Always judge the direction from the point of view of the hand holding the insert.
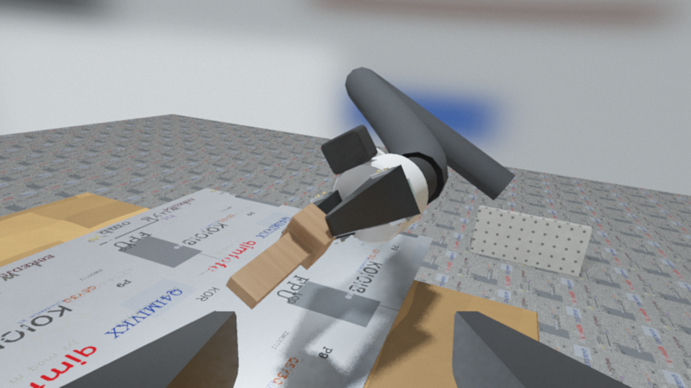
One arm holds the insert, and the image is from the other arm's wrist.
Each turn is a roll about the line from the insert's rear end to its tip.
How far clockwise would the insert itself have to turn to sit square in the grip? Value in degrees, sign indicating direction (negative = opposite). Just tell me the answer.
-28.6

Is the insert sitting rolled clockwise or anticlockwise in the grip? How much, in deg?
28.6° clockwise
